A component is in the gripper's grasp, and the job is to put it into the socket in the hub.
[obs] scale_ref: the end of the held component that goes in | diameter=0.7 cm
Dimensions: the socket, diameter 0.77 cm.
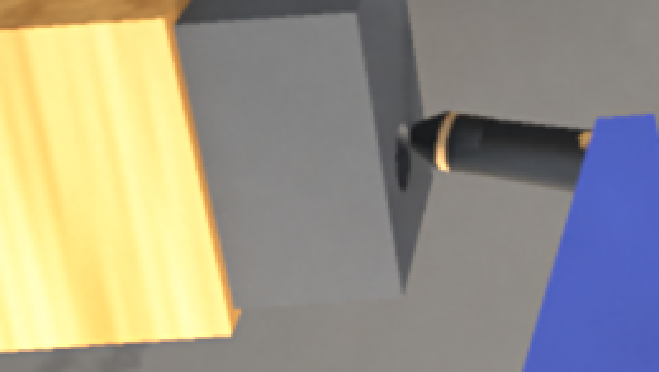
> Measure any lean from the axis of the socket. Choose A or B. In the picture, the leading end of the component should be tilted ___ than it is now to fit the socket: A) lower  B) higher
A
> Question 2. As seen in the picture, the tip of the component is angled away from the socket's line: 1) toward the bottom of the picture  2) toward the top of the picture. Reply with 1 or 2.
2
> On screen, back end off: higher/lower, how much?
Lower, 11°
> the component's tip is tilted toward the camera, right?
no
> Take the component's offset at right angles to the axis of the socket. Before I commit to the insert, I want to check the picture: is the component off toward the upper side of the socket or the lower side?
It's off toward the upper side in the picture.
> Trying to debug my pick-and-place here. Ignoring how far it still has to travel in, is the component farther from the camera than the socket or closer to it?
Farther
